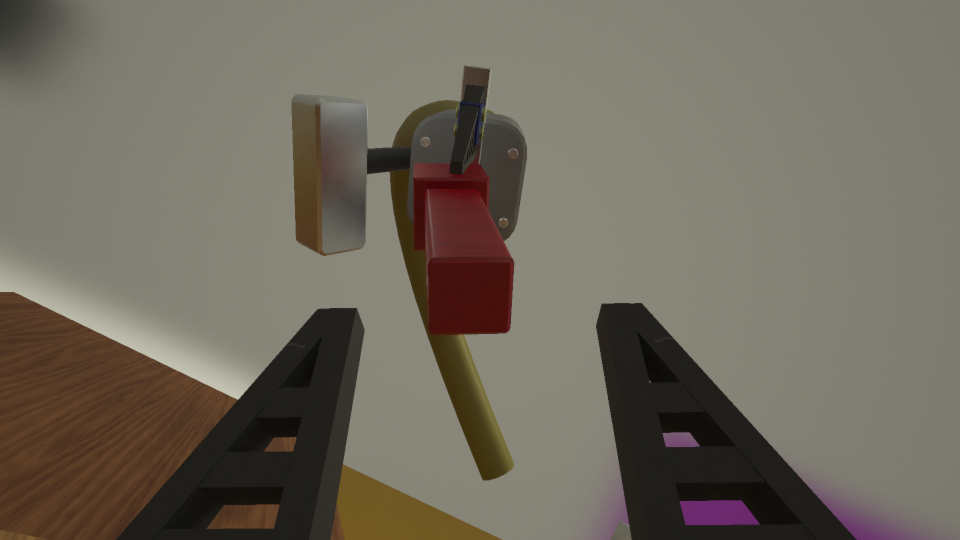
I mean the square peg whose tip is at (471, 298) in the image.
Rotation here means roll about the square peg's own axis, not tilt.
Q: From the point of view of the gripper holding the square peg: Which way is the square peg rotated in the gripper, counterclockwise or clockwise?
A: clockwise
